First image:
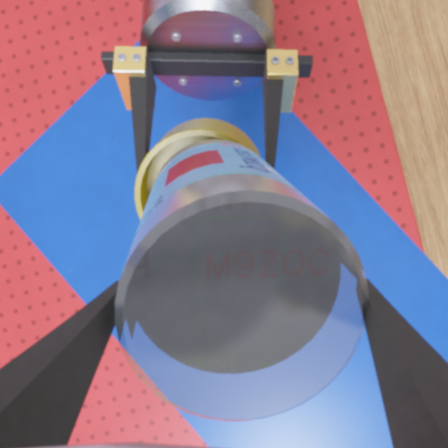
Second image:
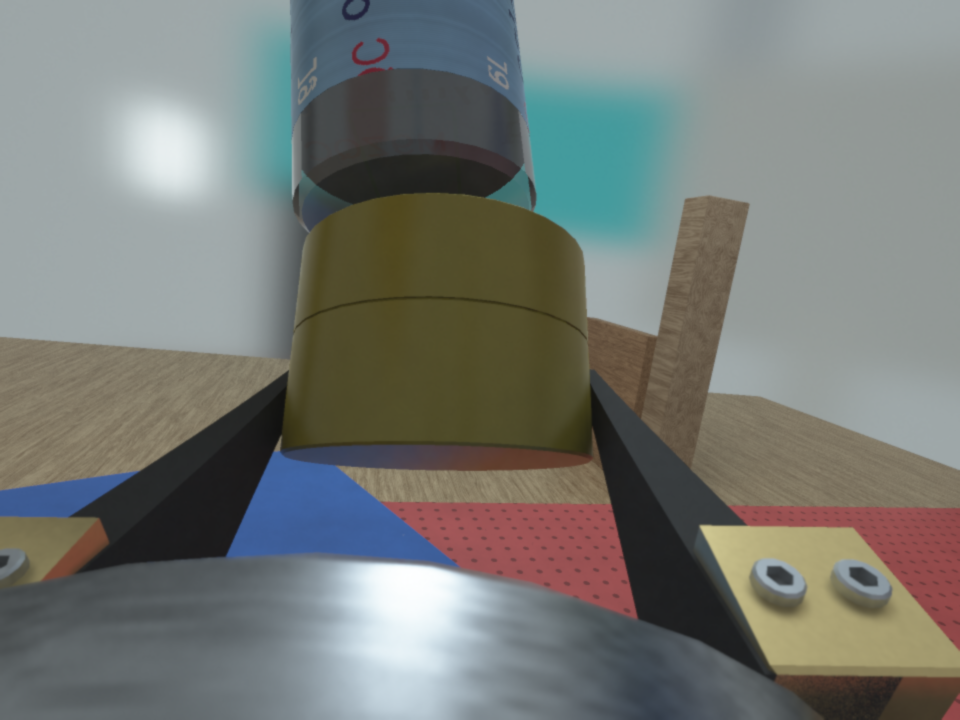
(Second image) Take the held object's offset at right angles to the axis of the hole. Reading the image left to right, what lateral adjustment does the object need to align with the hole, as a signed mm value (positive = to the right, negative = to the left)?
+7.2 mm
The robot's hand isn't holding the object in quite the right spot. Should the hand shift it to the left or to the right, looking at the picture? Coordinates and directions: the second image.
It should shift it to the right.
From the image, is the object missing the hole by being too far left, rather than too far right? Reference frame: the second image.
Yes
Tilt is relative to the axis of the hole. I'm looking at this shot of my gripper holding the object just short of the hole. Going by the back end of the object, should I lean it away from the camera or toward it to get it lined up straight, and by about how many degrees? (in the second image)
Away from the camera, 2.7°
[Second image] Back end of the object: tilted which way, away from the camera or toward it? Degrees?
Toward the camera, 2.7°
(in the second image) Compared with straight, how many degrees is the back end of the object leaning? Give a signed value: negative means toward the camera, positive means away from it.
-2.7°
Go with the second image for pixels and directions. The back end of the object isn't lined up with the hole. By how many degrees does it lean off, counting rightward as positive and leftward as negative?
-5.9°
